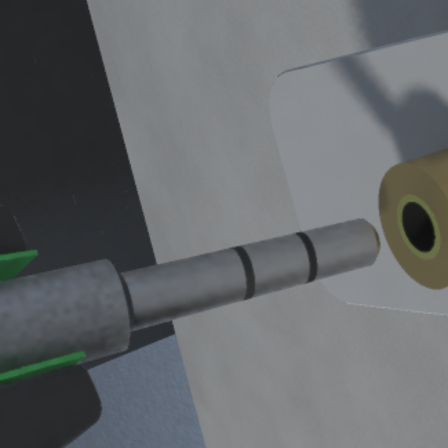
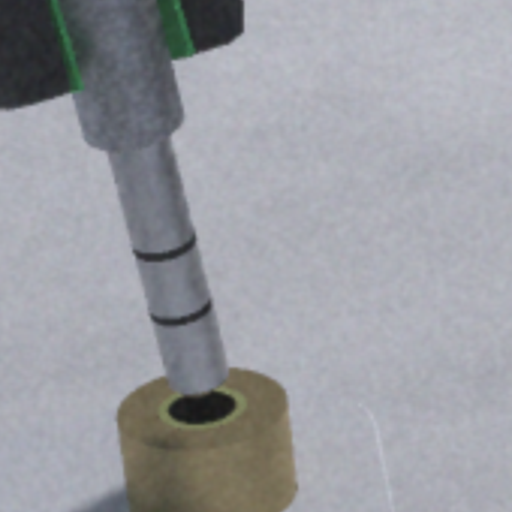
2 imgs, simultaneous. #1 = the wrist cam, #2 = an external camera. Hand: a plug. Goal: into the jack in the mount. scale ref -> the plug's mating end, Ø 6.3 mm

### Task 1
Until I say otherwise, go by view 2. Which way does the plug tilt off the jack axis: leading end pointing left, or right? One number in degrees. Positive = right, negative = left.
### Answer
6

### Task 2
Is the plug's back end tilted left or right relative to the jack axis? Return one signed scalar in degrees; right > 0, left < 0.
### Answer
-6

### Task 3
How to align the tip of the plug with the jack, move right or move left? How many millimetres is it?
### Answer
left, 0.1 mm

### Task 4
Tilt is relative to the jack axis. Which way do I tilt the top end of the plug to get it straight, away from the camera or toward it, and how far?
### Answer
Away from the camera, 4 degrees

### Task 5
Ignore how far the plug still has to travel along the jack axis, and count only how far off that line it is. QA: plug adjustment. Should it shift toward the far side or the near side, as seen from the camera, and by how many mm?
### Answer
Far side, 3.9 mm

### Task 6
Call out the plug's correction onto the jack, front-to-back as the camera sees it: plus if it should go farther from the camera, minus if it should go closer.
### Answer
+3.9 mm
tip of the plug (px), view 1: (371, 240)
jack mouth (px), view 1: (418, 227)
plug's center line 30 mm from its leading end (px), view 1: (114, 305)
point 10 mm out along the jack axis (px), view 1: (352, 253)
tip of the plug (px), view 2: (200, 384)
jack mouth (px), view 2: (202, 407)
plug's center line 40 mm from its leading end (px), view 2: (110, 33)
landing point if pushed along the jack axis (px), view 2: (205, 425)
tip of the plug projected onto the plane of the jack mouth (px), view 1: (402, 228)
